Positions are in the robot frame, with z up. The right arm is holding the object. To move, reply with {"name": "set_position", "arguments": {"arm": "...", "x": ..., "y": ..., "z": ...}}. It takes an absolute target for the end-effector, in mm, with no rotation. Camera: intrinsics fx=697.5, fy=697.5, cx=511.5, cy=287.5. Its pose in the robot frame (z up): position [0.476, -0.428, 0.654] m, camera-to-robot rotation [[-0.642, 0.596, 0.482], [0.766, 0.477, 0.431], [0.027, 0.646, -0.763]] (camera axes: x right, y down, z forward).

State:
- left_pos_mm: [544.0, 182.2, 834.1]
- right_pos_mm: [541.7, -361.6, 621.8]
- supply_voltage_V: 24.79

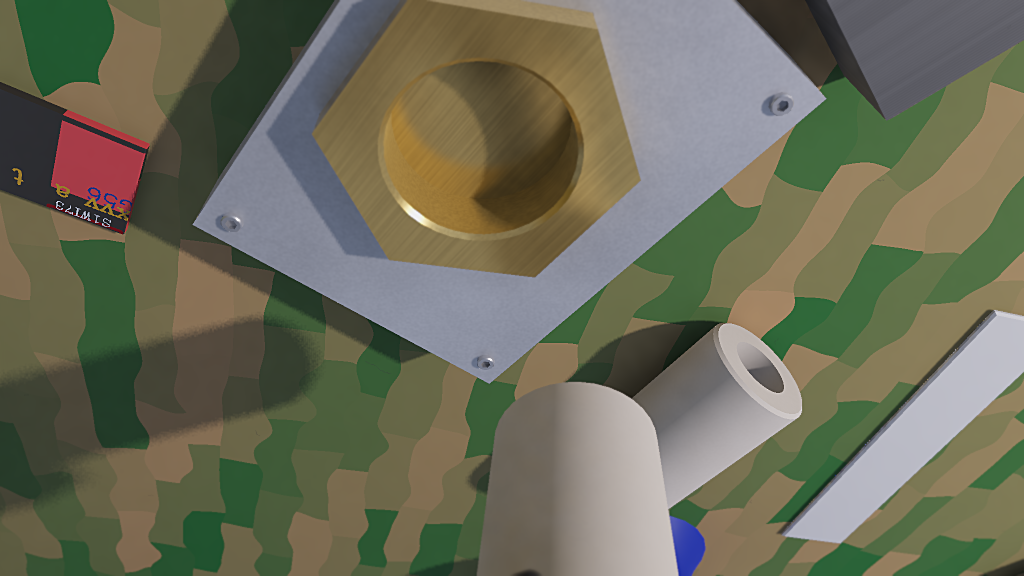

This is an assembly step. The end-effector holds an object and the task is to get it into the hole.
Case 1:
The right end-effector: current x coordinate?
541.7
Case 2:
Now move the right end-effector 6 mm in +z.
{"name": "set_position", "arguments": {"arm": "right", "x": 541.7, "y": -361.6, "z": 627.8}}
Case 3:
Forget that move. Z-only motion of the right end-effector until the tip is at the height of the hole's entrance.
{"name": "set_position", "arguments": {"arm": "right", "x": 541.7, "y": -361.6, "z": 593.2}}
